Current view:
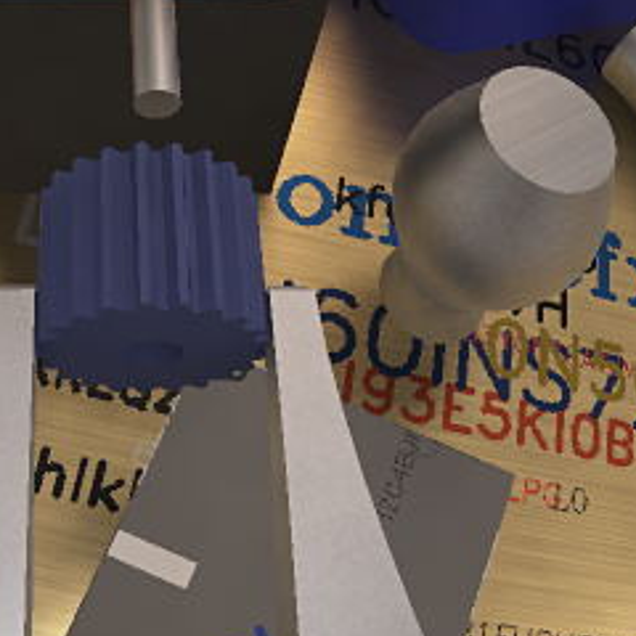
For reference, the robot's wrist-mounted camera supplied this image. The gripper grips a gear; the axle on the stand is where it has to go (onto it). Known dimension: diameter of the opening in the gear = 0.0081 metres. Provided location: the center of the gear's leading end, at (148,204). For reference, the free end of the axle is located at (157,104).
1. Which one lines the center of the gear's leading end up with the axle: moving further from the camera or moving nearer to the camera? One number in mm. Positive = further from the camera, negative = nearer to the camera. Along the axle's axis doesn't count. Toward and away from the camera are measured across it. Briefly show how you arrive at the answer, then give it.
Leading end at (148,204), axle at (157,104)
Gap along the axis ≈ 15.2 mm
Pushed straight on, it lands at (145,116)
Its miss has a component of 11.3 px further from the camera
Scale that way ≈ 4.12 px/mm
Offset = 11.3 / 4.12 = 2.7 mm
Answer: -2.7

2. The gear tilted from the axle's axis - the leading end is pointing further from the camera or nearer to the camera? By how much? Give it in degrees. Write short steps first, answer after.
If it were straight, the gear would be seen about 59° from end-on
It's seen about 58° from end-on
Its back end leans 59 - 58 = 1° nearer to the camera, so its leading end points further from the camera
Answer: 1° further
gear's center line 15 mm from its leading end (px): (151,303)
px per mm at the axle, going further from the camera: 4.2
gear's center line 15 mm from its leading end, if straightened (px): (150,304)
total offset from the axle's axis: 3.3 mm
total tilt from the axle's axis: 1°
